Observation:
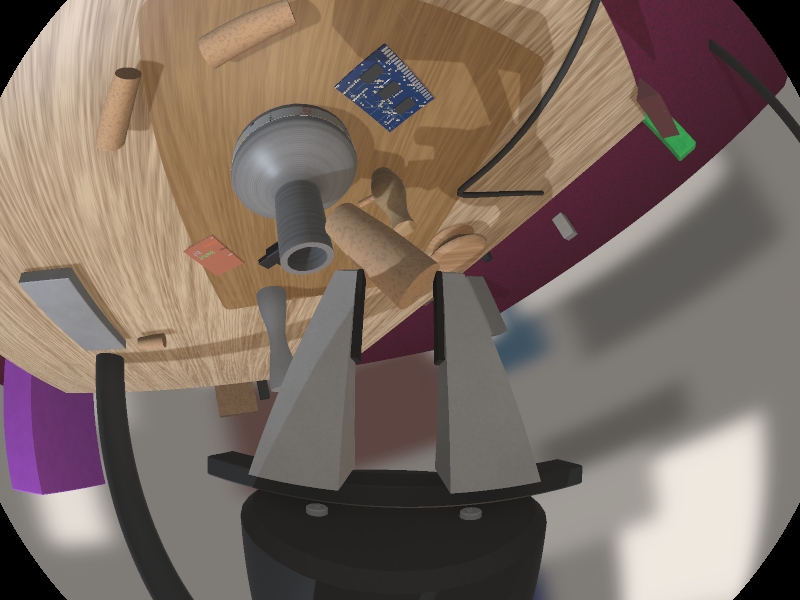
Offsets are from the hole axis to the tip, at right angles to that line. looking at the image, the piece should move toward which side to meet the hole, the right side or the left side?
the left side
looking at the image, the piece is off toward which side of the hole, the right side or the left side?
the right side
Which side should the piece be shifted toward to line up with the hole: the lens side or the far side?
the far side
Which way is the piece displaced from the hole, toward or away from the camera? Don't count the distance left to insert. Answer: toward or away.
toward
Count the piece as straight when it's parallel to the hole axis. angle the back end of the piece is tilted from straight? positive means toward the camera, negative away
+5°
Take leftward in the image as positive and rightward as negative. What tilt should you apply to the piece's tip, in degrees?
-27°
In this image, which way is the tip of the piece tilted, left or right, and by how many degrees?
Left, 27 degrees
